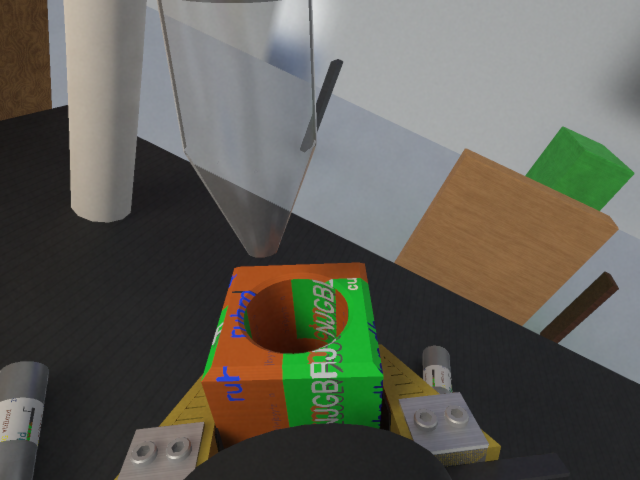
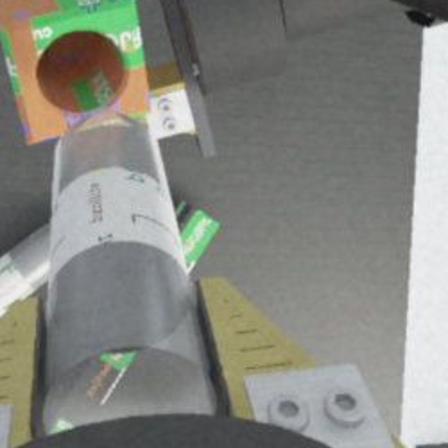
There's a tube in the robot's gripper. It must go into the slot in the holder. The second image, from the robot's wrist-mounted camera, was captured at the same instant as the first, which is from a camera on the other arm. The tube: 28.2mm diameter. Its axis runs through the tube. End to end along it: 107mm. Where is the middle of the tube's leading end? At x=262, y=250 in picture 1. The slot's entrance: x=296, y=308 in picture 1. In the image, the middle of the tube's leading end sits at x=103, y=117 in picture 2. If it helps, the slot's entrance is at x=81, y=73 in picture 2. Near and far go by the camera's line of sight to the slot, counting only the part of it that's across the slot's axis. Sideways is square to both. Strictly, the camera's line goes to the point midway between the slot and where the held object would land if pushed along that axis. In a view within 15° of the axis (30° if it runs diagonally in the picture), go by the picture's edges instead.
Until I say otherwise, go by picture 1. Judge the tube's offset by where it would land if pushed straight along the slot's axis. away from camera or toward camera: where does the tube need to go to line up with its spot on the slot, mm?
away from camera, 0.9 mm
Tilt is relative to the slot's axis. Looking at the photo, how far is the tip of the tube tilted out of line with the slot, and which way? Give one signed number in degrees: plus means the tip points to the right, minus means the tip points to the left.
-2°
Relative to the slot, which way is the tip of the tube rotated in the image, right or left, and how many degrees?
Left, 2 degrees
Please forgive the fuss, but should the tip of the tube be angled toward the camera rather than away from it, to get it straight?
No
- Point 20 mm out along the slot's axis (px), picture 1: x=289, y=248
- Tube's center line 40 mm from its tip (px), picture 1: x=244, y=71
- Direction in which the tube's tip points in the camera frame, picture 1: [0.03, 0.91, 0.42]
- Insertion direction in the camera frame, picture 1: [0.04, 0.83, 0.55]
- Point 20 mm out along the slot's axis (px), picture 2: x=92, y=98
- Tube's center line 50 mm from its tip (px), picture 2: x=112, y=212
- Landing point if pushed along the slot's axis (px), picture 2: x=90, y=89
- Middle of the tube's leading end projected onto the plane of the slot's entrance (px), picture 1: x=272, y=314
